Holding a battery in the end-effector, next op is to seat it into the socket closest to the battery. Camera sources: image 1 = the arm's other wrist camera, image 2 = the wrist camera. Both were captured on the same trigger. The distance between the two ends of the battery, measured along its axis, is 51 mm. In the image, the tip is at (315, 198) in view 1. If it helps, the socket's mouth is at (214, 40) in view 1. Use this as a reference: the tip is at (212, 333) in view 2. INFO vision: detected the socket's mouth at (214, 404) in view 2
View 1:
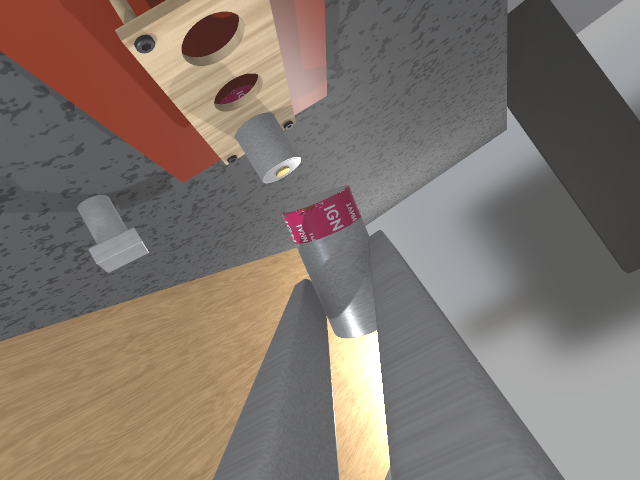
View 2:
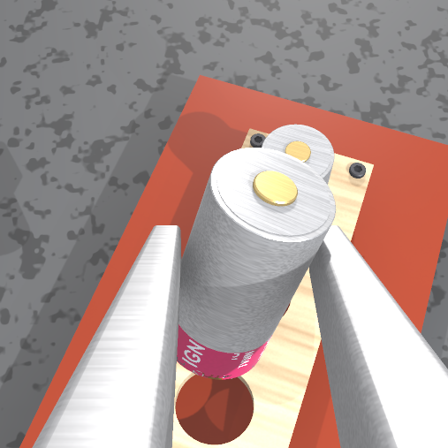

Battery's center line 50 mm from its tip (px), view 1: (365, 319)
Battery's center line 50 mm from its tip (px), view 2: (274, 190)
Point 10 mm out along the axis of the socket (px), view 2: (214, 395)
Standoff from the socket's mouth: 72.9 mm
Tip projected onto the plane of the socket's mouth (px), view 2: (211, 410)
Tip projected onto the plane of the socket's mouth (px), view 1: (212, 36)

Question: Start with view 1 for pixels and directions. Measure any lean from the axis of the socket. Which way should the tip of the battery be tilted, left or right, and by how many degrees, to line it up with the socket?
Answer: Left, 10 degrees

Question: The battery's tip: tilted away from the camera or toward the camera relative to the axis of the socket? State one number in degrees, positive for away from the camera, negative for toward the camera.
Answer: -18

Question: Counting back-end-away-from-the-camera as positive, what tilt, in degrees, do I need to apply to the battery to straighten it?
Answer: -18 degrees

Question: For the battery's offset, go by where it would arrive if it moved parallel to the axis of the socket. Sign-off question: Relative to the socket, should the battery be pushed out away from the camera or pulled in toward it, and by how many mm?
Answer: Out away from the camera, 2.4 mm

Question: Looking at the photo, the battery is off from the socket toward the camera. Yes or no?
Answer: Yes

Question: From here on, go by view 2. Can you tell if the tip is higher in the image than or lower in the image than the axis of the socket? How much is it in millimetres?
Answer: Lower, 2.2 mm
